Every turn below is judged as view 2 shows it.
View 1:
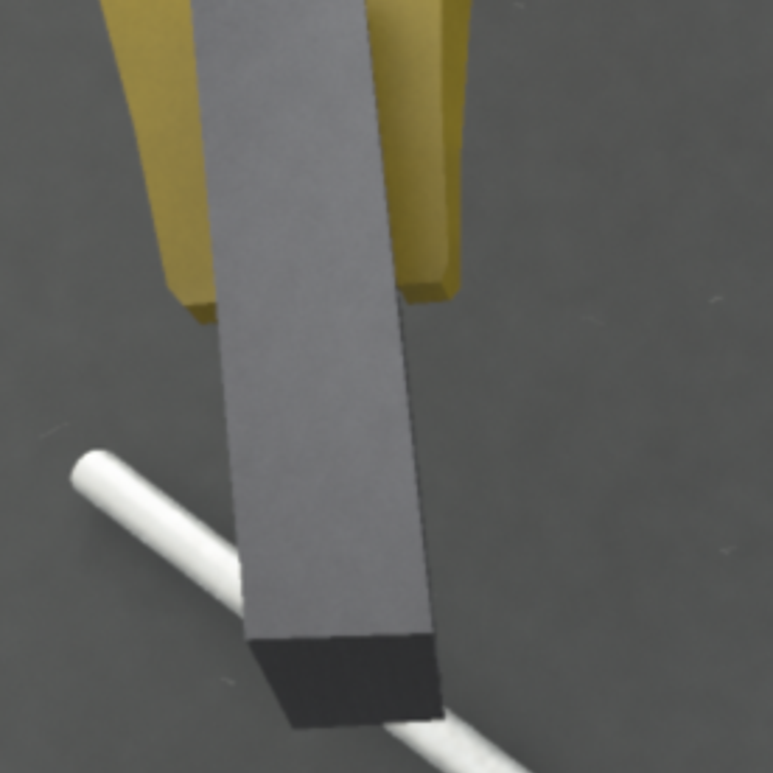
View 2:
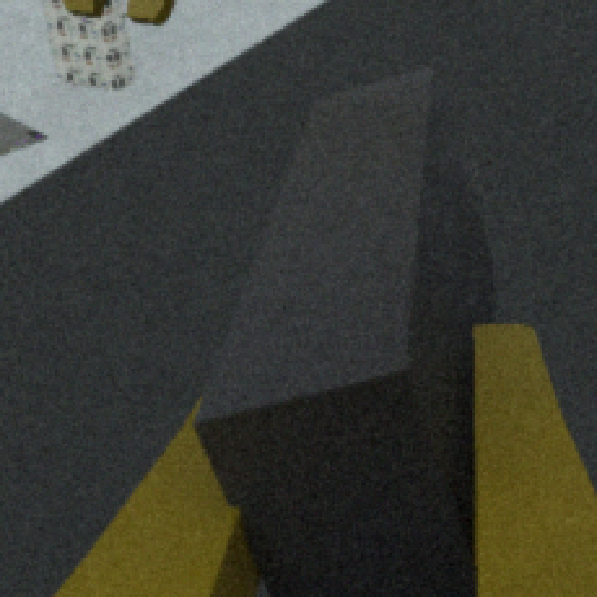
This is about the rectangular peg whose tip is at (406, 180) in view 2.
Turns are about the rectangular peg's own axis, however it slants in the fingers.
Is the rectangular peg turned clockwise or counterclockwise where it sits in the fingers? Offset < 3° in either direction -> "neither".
Counterclockwise
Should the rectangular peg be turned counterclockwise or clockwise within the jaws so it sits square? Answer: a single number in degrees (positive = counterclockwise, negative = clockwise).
-14.4
